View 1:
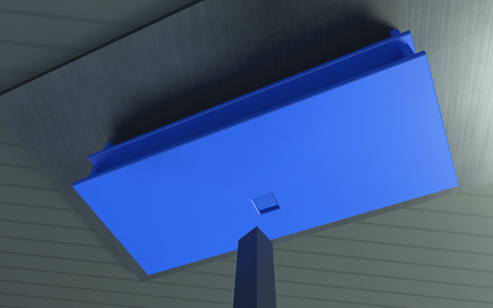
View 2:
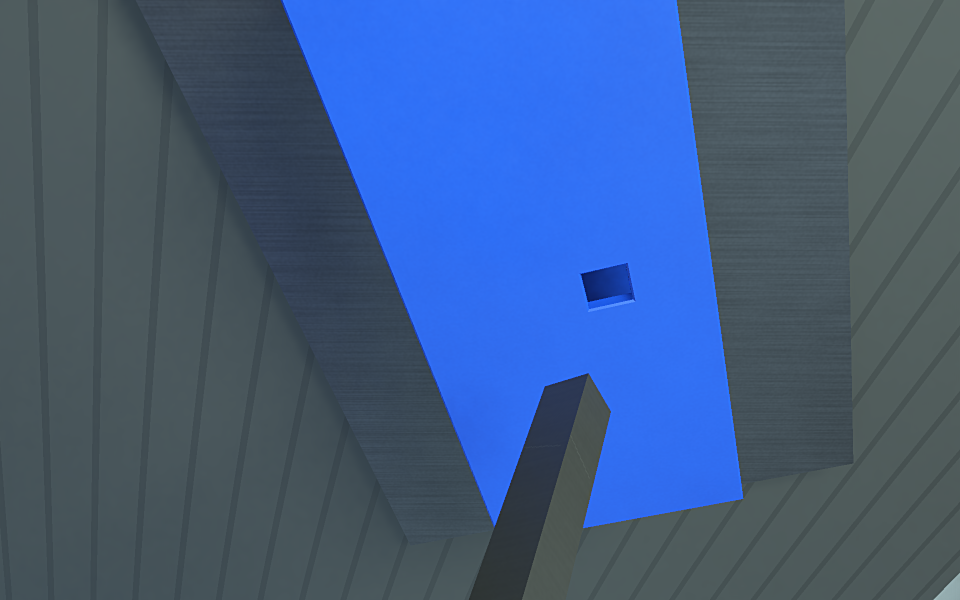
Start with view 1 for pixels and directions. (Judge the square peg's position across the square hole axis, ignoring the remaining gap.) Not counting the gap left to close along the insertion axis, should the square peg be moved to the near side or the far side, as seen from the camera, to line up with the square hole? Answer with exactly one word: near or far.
far
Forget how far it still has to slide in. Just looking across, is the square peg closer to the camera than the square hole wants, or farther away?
closer
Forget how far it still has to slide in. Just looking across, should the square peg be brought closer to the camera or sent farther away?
farther away
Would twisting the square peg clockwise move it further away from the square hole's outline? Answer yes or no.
No
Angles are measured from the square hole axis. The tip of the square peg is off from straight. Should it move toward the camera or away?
toward
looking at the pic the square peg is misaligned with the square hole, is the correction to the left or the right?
to the right
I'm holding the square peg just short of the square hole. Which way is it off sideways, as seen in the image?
Left.
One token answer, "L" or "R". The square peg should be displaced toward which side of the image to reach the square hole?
R
